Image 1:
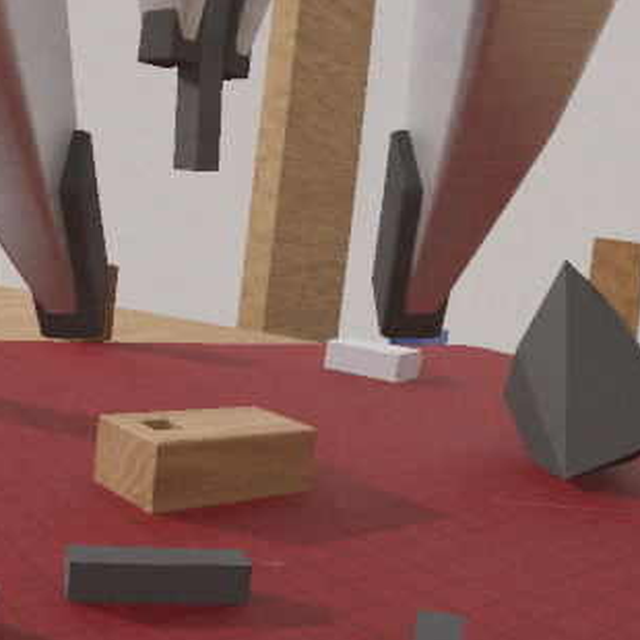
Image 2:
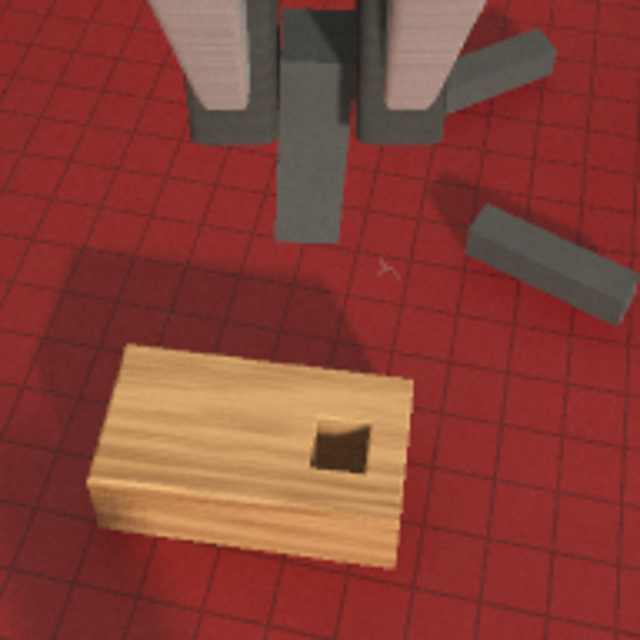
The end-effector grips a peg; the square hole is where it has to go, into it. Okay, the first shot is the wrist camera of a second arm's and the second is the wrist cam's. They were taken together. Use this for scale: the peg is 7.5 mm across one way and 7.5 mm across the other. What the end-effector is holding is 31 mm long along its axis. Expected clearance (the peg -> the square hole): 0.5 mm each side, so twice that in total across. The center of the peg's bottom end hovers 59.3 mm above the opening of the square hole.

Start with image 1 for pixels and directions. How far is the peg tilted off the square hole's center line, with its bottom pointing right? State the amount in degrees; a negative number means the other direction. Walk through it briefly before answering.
Bottom at (196, 170)
20 mm back along its center line: (199, 84)
If it were straight, that would be at (205, 85)
The difference has a component of 6.0 px left
At about 4.29 px/mm, that's 6.0 / 4.29 = 1.4 mm
Its rear end leans asin(1.4 / 20) = 4° that way, so its bottom points right
Answer: 4
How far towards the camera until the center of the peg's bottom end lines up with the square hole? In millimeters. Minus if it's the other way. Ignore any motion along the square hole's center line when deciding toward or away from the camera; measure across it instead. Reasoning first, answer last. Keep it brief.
Image 1: bottom at (196, 170), square hole at (161, 424)
Image 2: bottom at (307, 216), square hole at (340, 444)
Let g be the gap along the axis, d the offset away from image 1's camera, and s the offset to the right in image 1
s ≈ 1.6 mm
In image 1 it looks 58.8 mm out along the axis: 0.97 g + 0.24 d = 58.8
In image 2 it looks 26.1 mm out along the axis: 0.48 g - 0.65 d + 0.59 s = 26.1
Solving: g = 59.4 mm, d = 5.1 mm
Answer: 5.1
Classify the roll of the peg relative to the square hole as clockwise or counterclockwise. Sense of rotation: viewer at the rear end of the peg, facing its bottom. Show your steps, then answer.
Across its bottom, its midline runs from (184, 169) to (207, 171)
Matched to the square hole, that would run from (182, 169) to (208, 171)
So it's rolled about 8° counterclockwise
Answer: Counterclockwise
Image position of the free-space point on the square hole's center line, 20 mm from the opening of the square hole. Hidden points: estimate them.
(170, 339)
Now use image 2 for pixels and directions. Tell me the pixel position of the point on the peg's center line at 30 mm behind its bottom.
(317, 45)
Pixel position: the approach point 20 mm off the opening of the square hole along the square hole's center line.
(342, 374)
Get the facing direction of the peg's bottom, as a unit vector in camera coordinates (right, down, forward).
[-0.04, 0.67, 0.74]
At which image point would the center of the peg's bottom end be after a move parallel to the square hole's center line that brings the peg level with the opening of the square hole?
(309, 460)
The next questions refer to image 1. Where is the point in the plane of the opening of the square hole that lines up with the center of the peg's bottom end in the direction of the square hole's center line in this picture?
(169, 419)
